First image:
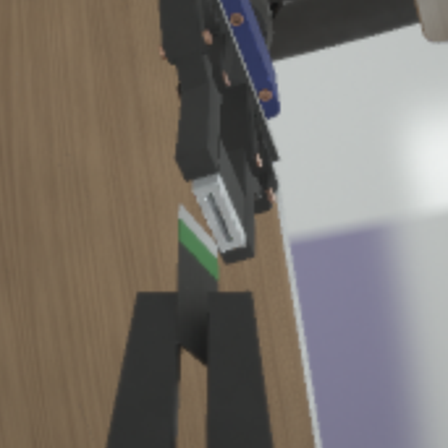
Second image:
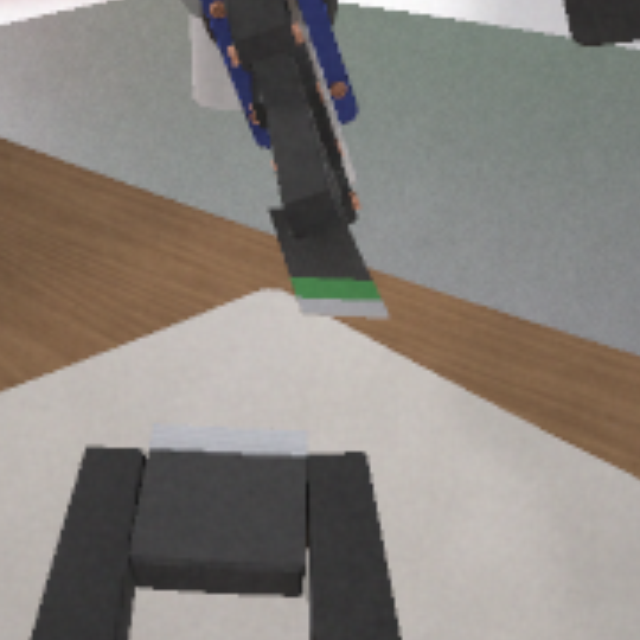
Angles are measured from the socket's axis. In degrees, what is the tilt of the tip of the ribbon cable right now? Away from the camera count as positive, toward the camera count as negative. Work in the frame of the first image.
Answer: -11°
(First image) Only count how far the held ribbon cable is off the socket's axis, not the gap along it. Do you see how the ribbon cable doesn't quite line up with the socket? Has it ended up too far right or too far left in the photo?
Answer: It's ended up too far left.
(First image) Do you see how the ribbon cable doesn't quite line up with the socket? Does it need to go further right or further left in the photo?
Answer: It needs to go further right.
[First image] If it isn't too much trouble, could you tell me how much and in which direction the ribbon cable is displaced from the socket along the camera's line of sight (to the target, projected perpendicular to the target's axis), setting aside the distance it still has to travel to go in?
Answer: 16 mm toward the camera
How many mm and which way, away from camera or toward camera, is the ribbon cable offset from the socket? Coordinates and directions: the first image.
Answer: 16 mm toward the camera.
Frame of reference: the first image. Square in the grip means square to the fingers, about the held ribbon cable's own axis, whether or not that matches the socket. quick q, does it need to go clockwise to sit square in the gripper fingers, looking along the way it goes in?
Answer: yes
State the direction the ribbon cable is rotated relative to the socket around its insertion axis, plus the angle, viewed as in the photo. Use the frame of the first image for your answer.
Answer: counterclockwise, 10°
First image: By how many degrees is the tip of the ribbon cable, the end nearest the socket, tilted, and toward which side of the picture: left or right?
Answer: 4° to the left
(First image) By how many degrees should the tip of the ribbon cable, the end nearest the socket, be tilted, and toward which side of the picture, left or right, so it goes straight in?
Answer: 4° to the right
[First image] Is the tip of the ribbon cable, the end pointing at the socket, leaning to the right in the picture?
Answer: No
